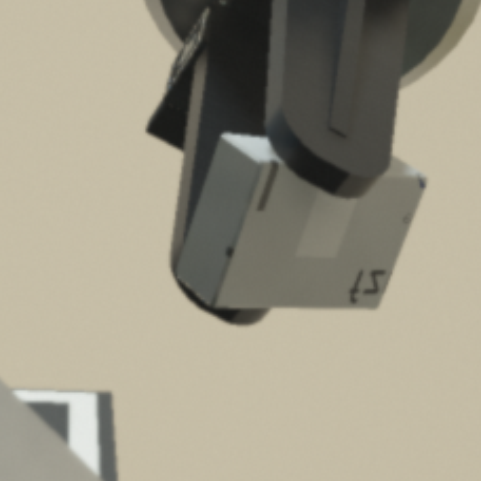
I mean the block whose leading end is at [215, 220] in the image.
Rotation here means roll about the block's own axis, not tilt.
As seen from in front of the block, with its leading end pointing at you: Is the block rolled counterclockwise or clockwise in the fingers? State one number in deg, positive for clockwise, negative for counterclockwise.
-22.8

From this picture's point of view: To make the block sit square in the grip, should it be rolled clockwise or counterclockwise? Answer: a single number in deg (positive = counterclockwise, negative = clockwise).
-22.8

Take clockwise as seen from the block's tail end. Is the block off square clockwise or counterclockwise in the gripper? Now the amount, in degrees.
clockwise, 22.8°

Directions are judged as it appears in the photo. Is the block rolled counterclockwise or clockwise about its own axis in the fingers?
counterclockwise
